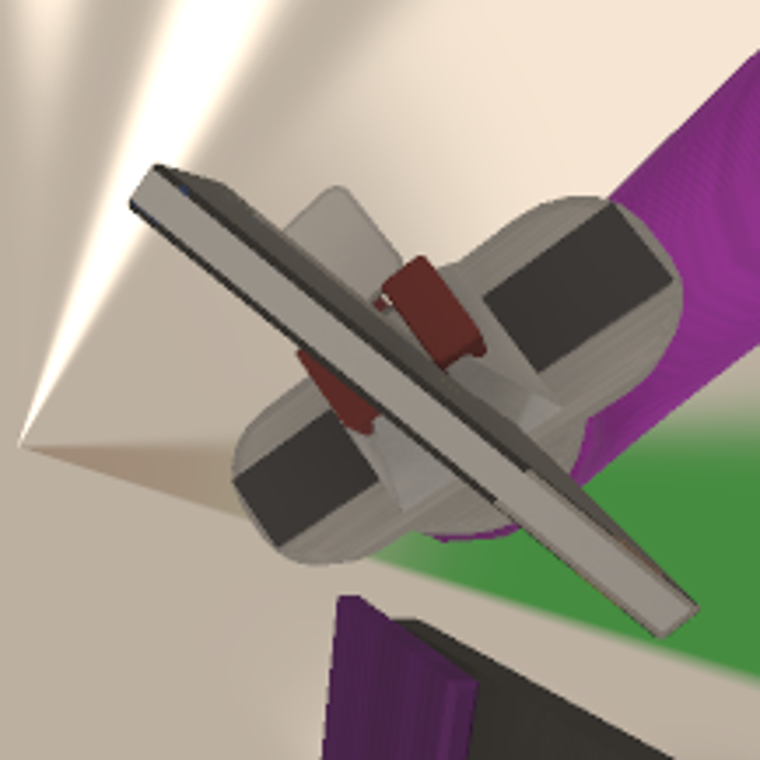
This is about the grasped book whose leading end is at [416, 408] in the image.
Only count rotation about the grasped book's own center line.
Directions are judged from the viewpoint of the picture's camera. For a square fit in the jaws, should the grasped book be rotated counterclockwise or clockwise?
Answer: Clockwise
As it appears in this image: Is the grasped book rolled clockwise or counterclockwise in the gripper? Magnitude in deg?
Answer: Counterclockwise, 13 degrees
